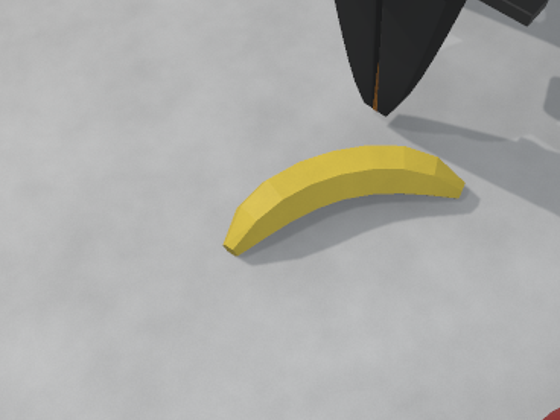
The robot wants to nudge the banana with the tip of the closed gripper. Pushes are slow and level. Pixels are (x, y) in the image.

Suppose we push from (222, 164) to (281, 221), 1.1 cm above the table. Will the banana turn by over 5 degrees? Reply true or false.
true
